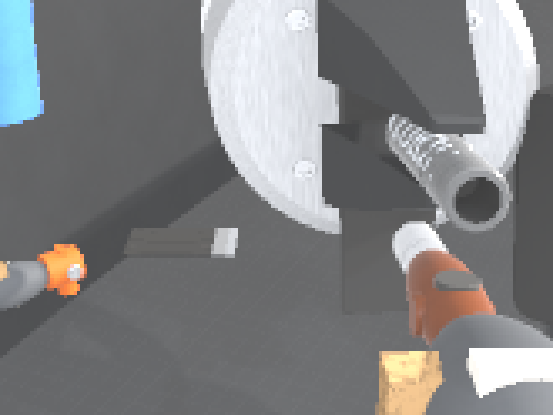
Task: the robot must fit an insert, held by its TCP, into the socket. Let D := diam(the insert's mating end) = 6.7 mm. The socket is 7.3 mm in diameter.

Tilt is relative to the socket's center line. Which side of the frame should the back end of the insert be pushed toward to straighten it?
Right
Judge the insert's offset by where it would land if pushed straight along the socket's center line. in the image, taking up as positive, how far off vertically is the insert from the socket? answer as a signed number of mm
-7.2 mm
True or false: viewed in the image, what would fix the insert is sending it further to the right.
True
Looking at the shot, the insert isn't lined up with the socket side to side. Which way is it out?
Left
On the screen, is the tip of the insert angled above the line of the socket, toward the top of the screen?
No
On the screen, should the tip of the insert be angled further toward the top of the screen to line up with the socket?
Yes
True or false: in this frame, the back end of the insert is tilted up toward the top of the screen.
True
